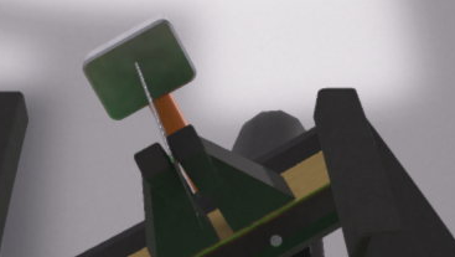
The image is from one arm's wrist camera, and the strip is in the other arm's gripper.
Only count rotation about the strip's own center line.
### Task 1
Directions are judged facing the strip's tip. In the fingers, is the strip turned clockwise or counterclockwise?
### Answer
clockwise

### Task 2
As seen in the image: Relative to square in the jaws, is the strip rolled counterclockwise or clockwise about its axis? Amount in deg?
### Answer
6 degrees clockwise
